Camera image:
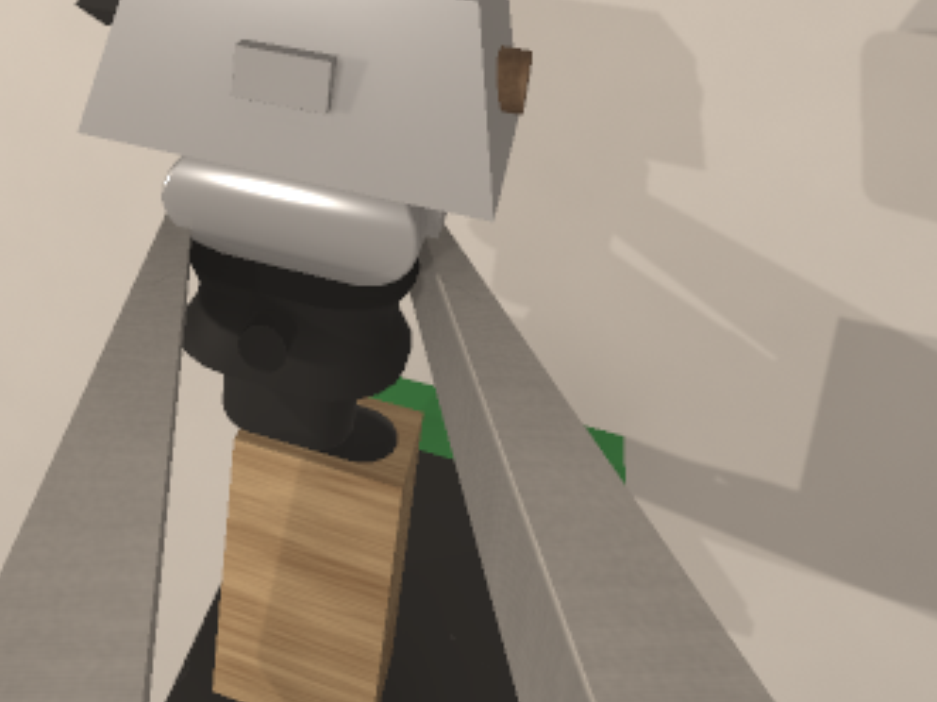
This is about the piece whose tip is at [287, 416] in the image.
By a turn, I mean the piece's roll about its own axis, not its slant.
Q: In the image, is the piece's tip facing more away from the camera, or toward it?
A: away

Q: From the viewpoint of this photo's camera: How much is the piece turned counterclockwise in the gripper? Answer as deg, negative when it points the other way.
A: -20
